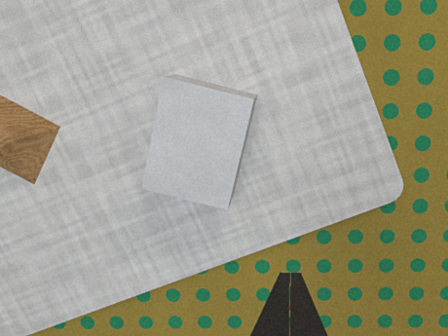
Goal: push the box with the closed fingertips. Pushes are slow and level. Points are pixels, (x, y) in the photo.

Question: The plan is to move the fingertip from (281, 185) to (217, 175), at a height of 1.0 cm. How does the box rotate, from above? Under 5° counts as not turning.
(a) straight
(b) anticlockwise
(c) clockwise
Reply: c
